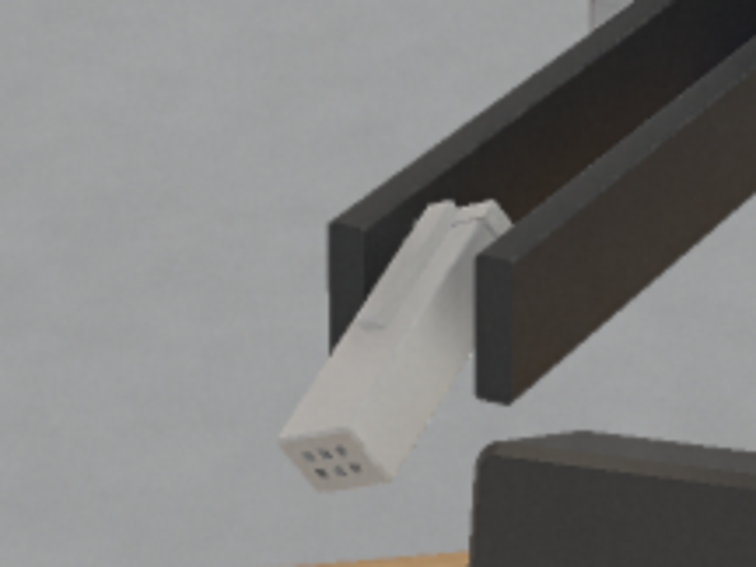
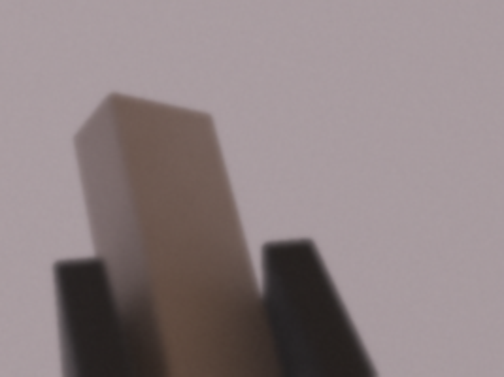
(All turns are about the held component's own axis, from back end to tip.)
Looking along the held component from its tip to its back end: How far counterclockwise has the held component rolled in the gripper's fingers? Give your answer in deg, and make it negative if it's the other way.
28

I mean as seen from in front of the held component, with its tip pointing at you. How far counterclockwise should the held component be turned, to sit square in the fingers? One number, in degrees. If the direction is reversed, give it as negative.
-28
